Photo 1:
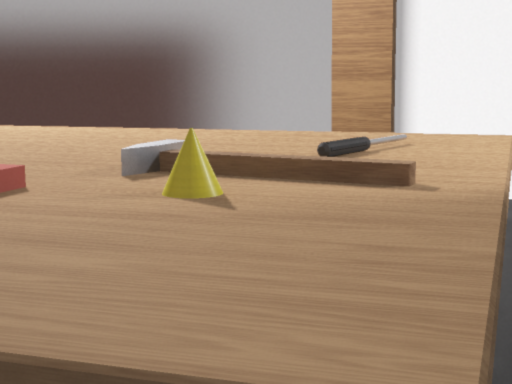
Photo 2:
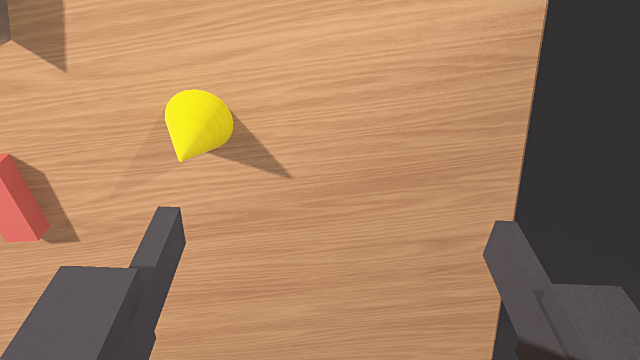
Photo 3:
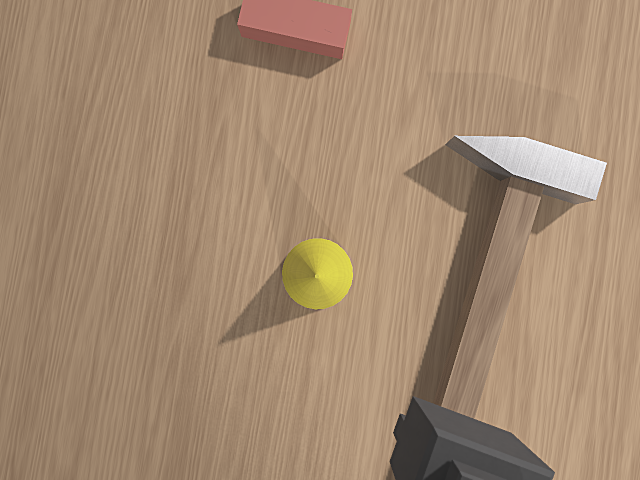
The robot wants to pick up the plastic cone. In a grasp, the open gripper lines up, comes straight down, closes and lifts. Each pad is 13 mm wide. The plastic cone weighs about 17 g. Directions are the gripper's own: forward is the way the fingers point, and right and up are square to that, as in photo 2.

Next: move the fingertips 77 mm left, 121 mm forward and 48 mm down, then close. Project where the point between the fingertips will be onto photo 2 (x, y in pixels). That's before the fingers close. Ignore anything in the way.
[188, 146]

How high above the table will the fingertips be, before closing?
18 mm

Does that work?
Yes.
